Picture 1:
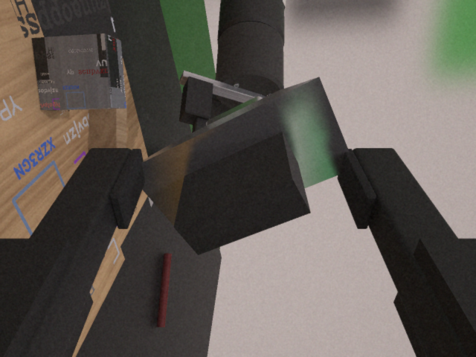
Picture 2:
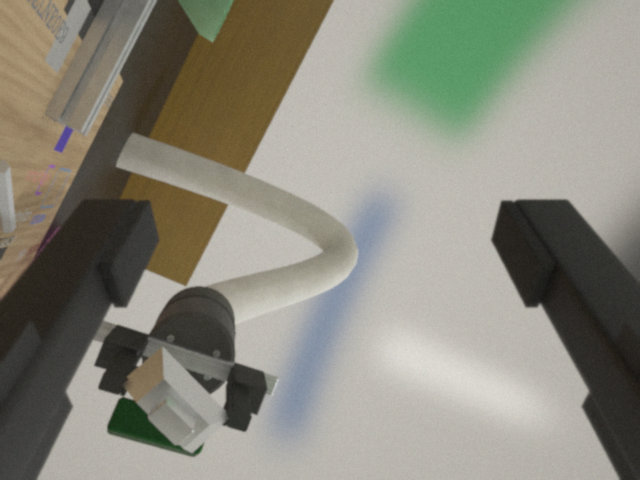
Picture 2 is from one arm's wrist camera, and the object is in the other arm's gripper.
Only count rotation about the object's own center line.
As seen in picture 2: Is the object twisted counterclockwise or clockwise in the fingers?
clockwise
